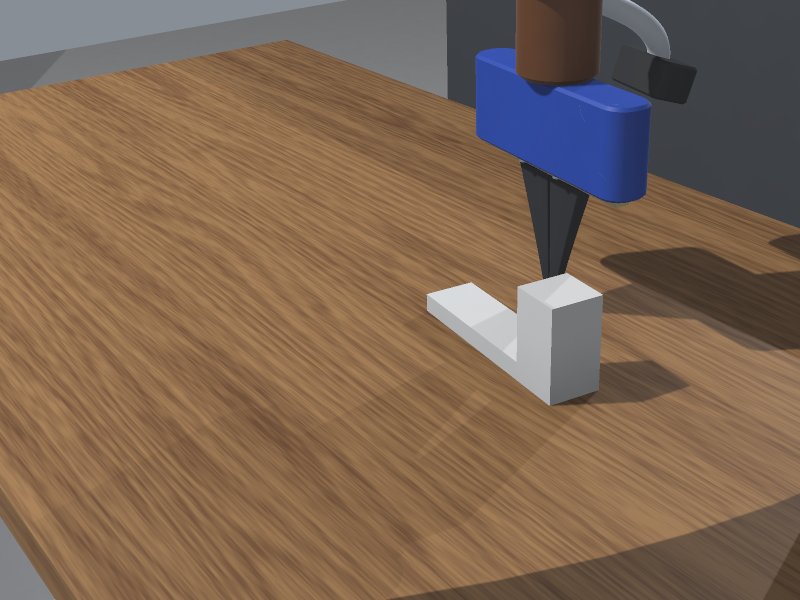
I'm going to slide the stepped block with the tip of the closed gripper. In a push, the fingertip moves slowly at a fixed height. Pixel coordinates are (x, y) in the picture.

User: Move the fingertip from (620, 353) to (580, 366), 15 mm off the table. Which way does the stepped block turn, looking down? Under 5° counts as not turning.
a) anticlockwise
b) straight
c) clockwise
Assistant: c

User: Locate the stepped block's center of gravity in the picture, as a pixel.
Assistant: (531, 334)
